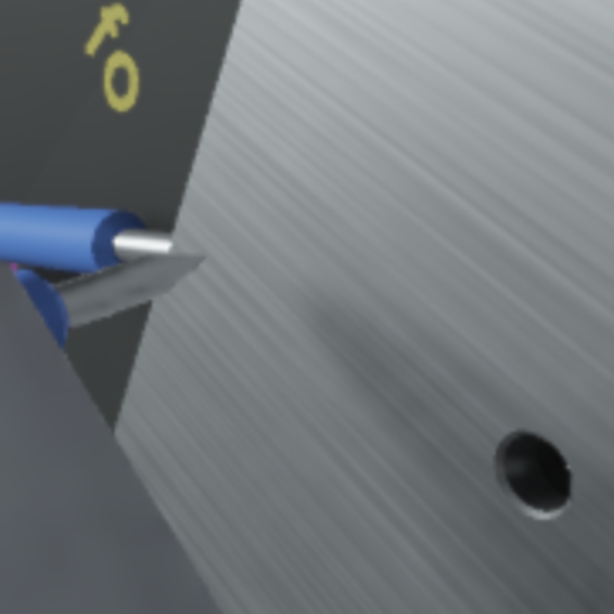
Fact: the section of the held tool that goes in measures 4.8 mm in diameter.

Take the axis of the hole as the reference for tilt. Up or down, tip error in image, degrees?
Up 7°

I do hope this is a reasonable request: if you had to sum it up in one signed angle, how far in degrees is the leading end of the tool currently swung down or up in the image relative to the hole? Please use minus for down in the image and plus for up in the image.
+7°

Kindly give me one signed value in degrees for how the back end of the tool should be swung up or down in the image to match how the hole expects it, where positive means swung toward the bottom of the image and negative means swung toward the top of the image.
-7°

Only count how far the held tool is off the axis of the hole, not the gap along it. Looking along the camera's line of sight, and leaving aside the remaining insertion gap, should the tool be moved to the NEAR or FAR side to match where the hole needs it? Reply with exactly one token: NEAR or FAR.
NEAR

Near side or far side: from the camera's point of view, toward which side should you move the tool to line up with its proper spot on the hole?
Near side

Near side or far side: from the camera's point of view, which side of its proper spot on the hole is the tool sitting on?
Far side

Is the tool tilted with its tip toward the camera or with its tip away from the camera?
It's tilted 3° with its tip away from the camera.

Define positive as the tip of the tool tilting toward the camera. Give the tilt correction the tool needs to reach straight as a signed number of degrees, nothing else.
3

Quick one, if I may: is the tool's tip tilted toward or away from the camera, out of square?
Away

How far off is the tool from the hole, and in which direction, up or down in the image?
27.7 mm up

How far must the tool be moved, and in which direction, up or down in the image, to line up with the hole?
27.7 mm down
